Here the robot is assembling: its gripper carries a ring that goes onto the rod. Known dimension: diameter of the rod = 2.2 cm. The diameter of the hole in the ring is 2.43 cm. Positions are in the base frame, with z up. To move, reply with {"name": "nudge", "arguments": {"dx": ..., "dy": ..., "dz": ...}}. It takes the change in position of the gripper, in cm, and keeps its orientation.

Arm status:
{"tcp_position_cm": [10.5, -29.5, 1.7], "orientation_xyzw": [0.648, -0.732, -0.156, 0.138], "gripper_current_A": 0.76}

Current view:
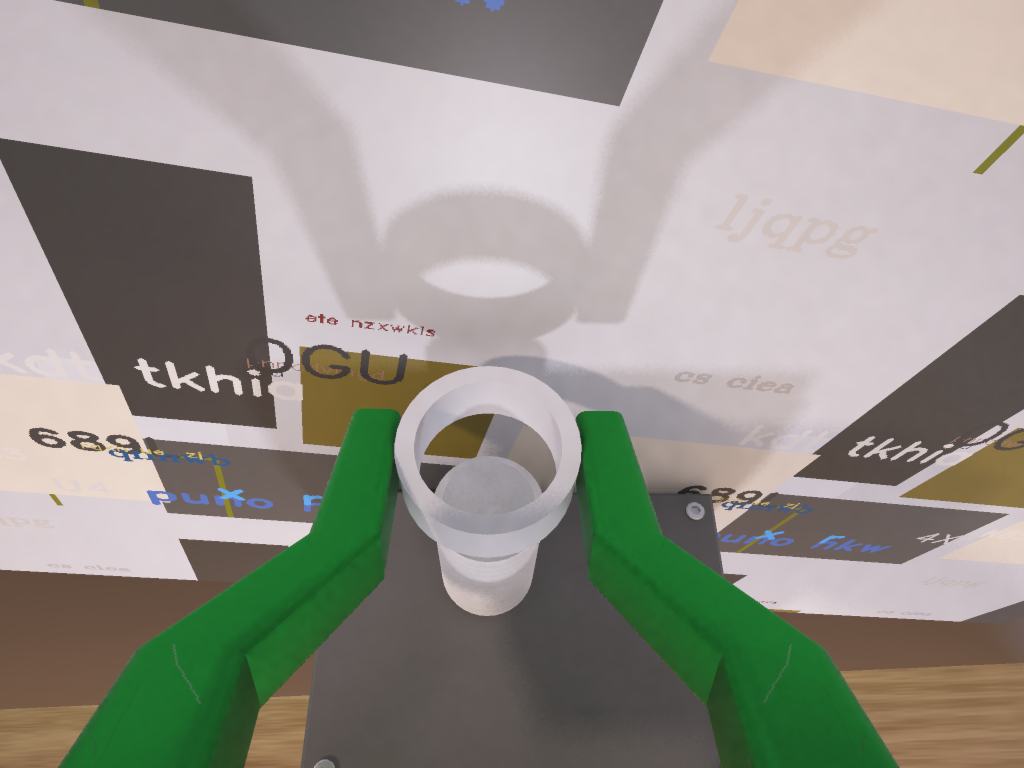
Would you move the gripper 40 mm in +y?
{"name": "nudge", "arguments": {"dx": 0.0, "dy": 4.0, "dz": 0.0}}
